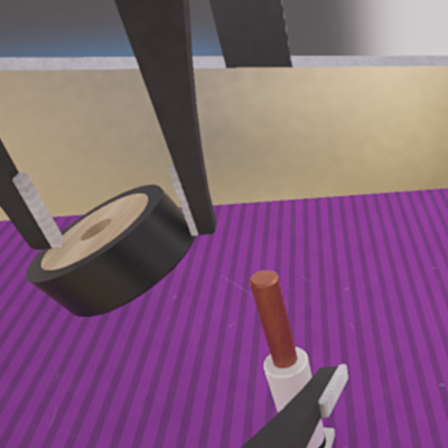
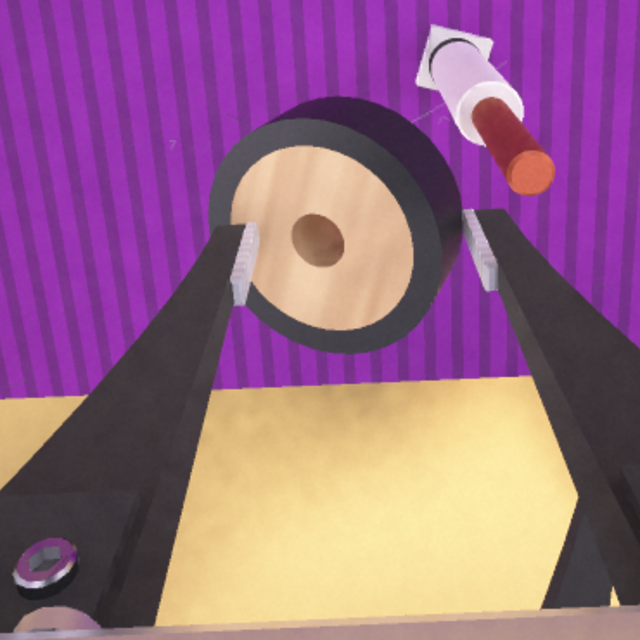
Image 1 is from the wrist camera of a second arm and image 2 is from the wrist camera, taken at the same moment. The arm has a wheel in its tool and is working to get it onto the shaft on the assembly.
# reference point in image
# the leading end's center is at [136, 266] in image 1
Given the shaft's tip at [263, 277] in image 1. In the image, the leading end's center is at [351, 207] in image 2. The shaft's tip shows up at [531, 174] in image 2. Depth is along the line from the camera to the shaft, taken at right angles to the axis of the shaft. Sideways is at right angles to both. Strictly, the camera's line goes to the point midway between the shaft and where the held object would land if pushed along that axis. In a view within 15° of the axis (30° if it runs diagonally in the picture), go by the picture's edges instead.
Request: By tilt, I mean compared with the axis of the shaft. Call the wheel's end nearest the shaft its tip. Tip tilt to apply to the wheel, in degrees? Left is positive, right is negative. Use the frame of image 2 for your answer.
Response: +21°

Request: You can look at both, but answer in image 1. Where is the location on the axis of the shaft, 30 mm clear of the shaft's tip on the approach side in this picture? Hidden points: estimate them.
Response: [241, 194]

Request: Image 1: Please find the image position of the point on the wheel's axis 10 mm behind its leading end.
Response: [109, 241]

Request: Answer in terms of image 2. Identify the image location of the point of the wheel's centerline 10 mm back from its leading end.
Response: [328, 229]

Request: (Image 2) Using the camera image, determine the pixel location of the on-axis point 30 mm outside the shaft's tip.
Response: [580, 245]

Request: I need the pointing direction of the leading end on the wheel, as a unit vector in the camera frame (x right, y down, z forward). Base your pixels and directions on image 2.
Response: [0.39, -0.28, 0.87]

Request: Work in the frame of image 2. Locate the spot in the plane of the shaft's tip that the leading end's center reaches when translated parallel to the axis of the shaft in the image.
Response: [350, 187]

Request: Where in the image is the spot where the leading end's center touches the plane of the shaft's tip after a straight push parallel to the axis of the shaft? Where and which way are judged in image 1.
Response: [148, 290]

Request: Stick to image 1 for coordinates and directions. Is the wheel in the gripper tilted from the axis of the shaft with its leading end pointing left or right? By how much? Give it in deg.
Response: right, 21°

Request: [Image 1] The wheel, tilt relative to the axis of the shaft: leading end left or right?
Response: right

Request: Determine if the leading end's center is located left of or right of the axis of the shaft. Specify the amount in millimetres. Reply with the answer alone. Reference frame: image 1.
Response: left, 32.9 mm
